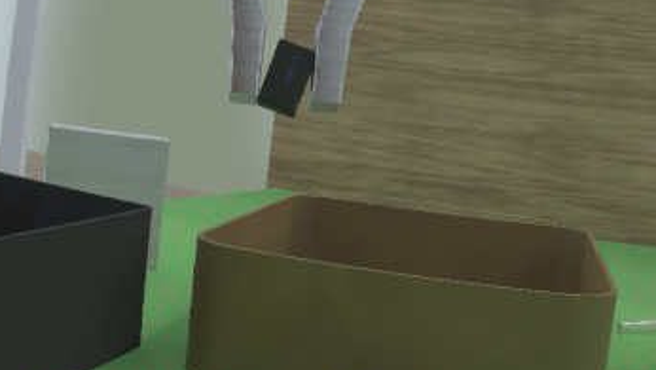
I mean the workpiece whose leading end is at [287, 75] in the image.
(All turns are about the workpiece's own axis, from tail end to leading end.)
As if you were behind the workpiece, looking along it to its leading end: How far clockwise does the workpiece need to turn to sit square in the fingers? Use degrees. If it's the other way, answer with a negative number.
15
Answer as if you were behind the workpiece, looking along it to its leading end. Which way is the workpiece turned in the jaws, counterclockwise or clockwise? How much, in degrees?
Counterclockwise, 15°
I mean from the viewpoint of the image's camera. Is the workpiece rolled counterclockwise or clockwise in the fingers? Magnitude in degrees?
Clockwise, 15°
